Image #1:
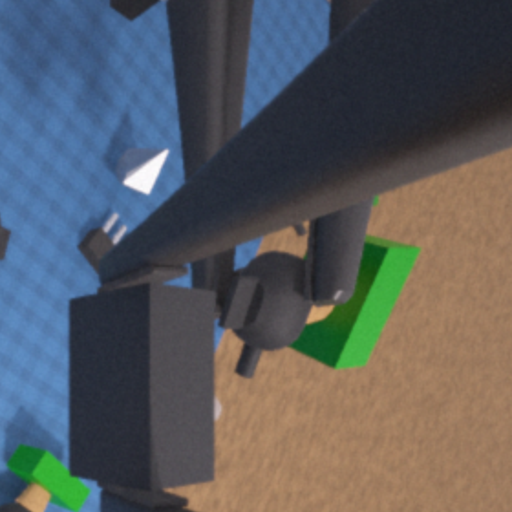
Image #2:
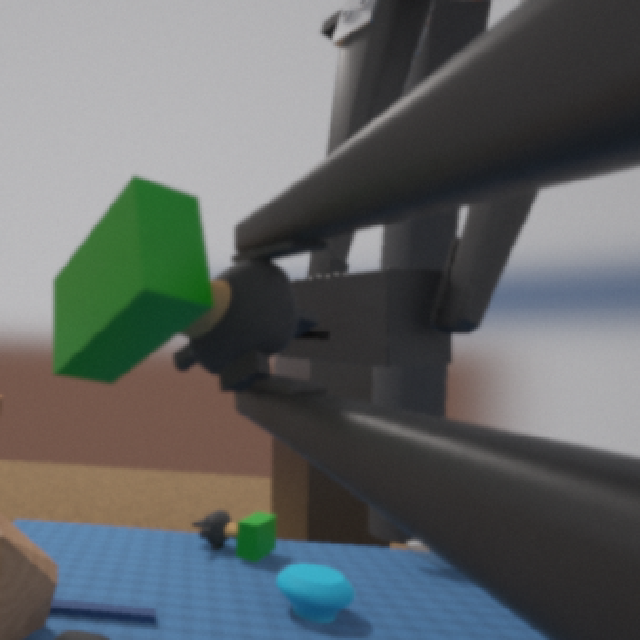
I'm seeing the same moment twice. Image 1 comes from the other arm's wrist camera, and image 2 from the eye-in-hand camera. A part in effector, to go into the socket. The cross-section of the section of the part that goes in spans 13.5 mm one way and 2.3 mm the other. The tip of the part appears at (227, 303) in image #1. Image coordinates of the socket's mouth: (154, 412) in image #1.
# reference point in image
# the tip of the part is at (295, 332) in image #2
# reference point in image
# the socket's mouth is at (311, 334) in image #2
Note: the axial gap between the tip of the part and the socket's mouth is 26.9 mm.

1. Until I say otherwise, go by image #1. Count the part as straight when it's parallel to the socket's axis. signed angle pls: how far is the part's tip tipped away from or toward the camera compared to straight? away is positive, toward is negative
+10.9°
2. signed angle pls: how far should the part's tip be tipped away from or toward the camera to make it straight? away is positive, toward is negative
-10.9°
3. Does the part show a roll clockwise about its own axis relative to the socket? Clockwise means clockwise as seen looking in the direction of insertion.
no
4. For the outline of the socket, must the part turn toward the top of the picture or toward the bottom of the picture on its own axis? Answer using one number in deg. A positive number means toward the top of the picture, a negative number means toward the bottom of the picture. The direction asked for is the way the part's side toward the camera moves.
+27.0
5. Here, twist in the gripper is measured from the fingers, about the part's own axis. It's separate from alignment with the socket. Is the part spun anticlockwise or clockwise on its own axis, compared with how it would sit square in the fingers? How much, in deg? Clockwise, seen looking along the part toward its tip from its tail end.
anticlockwise, 26.5 degrees
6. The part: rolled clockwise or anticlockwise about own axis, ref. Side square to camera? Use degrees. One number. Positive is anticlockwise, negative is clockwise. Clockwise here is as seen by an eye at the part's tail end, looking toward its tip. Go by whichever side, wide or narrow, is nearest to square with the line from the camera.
+21.4
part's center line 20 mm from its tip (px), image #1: (284, 300)
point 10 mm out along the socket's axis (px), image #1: (181, 410)
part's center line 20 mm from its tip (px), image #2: (220, 314)
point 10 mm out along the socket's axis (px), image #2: (280, 335)
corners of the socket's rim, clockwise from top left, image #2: (294, 329), (329, 330), (329, 339), (294, 338)
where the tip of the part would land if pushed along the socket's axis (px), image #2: (392, 330)
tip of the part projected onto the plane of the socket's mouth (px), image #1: (159, 294)
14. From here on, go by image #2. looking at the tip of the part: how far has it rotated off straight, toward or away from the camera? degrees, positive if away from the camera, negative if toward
+5.4°
